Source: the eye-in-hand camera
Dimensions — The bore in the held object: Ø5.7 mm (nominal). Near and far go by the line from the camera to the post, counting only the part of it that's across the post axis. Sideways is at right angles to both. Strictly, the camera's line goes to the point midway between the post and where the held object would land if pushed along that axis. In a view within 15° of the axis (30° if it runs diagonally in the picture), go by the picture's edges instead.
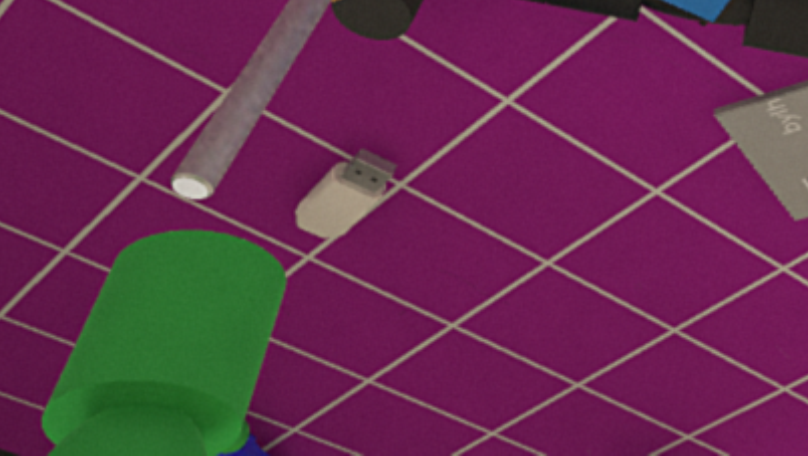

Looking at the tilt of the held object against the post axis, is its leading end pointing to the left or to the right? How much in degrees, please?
7.5° left
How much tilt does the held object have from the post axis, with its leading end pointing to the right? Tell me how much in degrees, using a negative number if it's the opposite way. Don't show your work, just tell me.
-7.5
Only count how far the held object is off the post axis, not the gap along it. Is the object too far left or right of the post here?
right
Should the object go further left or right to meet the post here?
left
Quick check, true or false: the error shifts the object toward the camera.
True
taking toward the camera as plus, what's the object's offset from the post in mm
+17.9 mm
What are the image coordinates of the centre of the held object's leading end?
(202, 275)
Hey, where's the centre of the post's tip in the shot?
(190, 188)
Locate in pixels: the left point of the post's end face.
(173, 182)
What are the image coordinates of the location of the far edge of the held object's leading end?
(178, 315)
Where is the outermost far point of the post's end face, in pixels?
(185, 196)
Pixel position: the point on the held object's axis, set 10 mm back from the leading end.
(170, 357)
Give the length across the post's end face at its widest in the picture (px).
36
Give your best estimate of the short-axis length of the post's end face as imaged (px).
19
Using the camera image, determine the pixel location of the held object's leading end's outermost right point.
(282, 293)
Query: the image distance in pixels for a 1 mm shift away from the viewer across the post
4.4
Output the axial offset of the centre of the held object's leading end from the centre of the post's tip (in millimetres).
20.2
